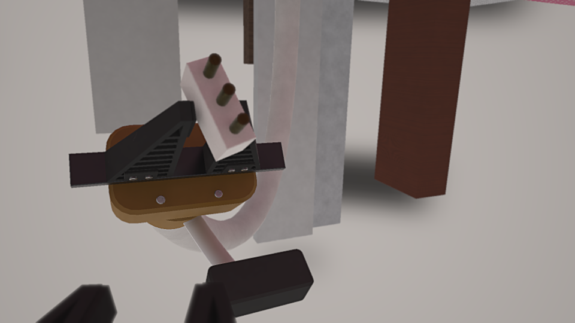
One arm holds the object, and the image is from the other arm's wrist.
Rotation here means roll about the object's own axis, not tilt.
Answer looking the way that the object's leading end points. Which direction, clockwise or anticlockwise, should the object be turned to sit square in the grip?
Anticlockwise
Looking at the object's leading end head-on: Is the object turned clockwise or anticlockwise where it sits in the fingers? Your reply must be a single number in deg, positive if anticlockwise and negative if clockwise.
18
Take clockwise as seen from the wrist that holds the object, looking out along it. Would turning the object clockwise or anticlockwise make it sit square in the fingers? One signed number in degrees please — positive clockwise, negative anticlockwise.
-18
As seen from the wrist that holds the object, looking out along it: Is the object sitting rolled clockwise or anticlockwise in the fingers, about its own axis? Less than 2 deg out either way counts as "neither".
Clockwise
